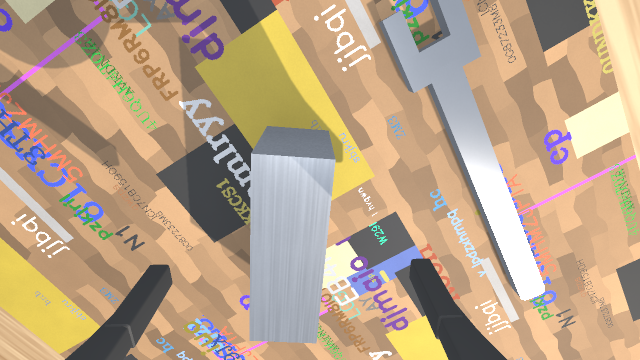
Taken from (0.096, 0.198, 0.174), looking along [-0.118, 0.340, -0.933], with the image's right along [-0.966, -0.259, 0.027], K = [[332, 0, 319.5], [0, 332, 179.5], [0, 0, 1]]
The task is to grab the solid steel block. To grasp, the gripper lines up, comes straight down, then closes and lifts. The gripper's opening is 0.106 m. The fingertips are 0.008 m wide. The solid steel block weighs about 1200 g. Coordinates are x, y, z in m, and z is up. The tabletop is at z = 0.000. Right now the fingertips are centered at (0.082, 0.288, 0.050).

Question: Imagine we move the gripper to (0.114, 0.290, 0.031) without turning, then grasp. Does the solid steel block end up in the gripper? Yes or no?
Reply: Yes
